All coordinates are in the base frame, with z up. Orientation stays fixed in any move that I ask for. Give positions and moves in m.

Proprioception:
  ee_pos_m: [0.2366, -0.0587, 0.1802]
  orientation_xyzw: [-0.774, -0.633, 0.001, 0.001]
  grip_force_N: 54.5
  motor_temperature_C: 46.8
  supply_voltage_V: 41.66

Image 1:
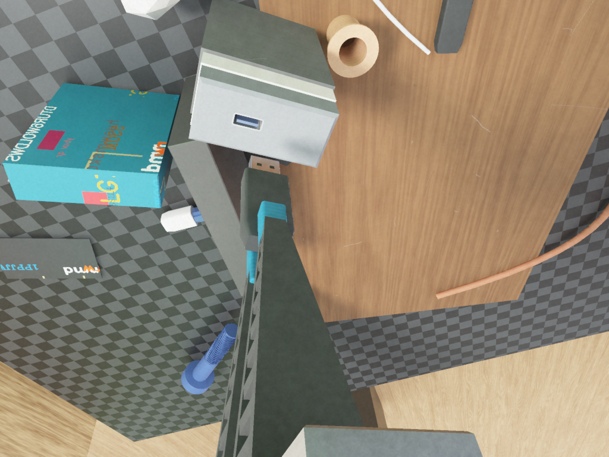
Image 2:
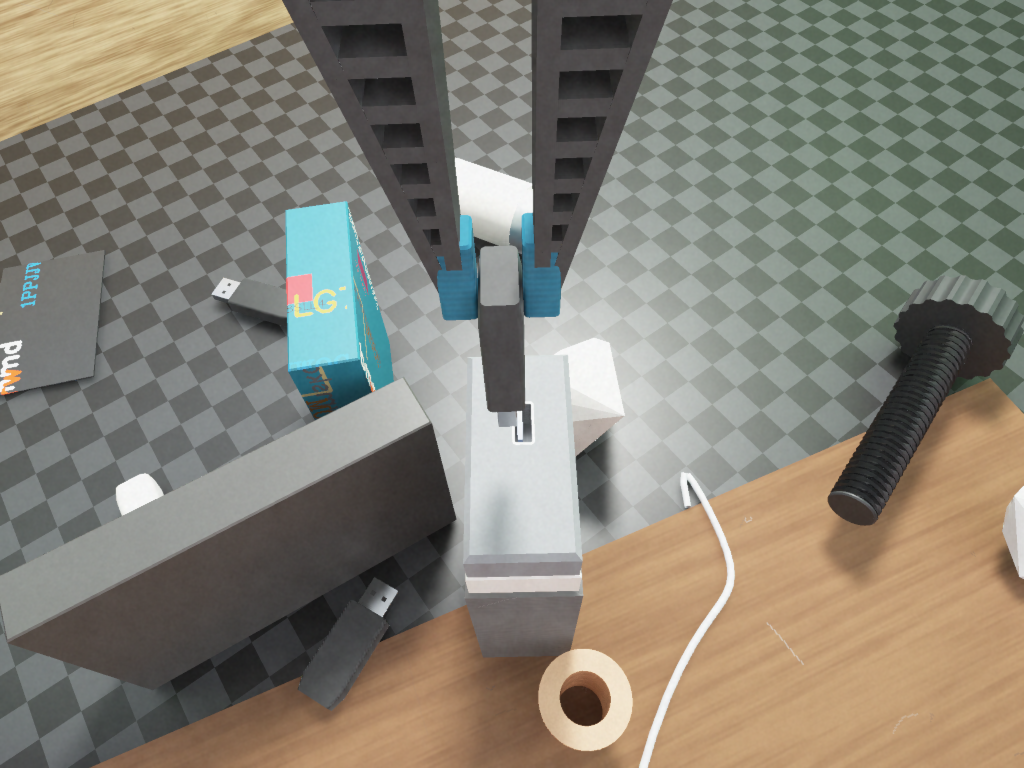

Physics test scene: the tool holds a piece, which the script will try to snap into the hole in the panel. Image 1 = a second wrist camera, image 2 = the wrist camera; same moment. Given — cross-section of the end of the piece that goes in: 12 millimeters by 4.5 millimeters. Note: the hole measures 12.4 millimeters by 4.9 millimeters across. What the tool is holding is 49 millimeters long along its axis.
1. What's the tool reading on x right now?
0.2366 m

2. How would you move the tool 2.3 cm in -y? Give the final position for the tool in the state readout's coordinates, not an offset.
[0.2366, -0.0817, 0.1802]

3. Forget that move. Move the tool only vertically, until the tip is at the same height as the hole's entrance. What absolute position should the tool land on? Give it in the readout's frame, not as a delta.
[0.2366, -0.0587, 0.1567]
